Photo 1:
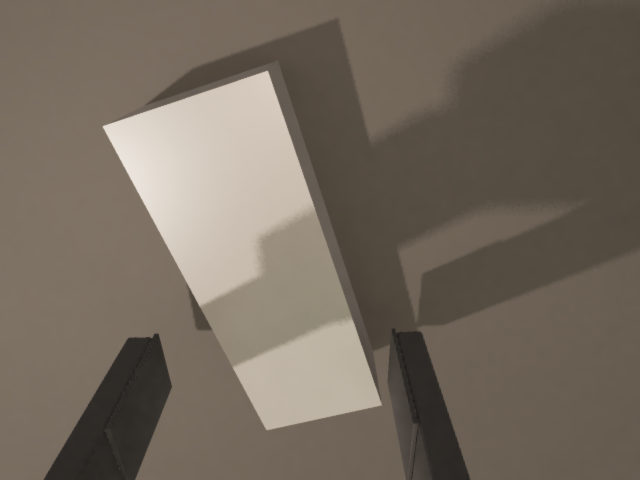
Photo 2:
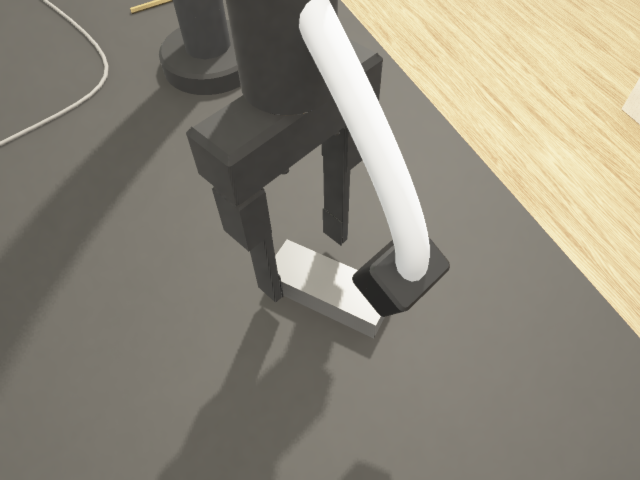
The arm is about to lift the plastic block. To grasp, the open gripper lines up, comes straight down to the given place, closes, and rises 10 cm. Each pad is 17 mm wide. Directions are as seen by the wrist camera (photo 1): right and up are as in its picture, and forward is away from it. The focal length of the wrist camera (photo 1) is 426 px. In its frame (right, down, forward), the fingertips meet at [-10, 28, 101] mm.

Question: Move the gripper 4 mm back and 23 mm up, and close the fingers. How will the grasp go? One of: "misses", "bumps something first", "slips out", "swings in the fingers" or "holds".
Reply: holds

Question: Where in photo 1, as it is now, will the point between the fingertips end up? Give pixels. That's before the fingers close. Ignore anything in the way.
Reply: [273, 263]

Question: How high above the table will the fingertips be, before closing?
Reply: 8 mm
